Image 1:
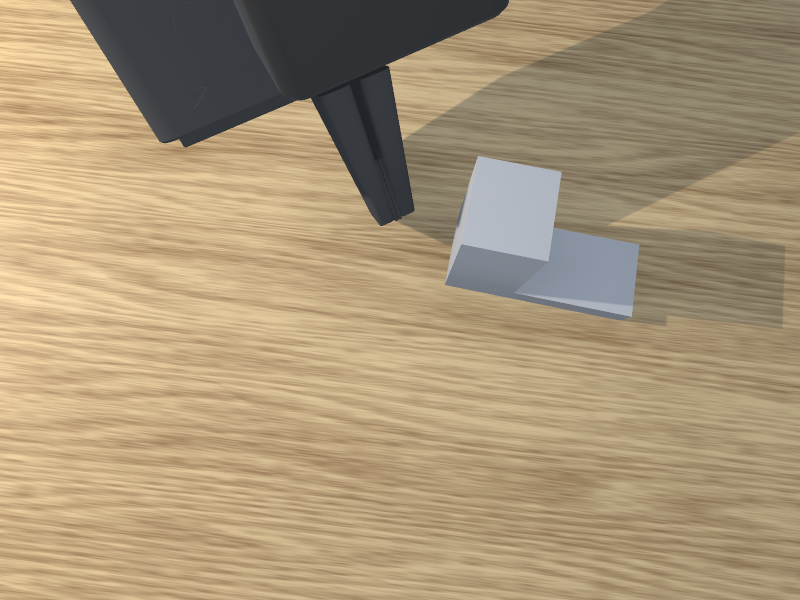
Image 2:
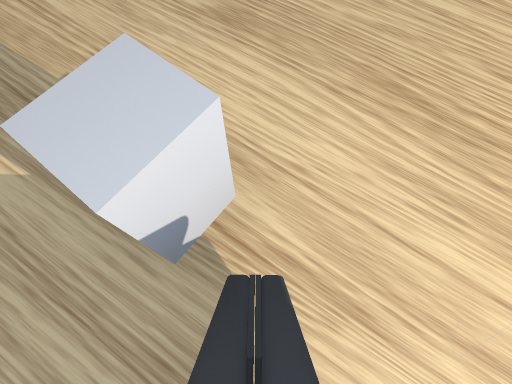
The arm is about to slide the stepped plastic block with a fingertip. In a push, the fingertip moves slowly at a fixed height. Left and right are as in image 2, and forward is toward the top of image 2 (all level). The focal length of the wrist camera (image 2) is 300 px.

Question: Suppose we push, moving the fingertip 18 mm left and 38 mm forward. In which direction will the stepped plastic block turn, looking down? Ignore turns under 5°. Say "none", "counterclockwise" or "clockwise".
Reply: counterclockwise

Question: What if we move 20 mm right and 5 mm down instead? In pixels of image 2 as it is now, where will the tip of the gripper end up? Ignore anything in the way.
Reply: (316, 297)
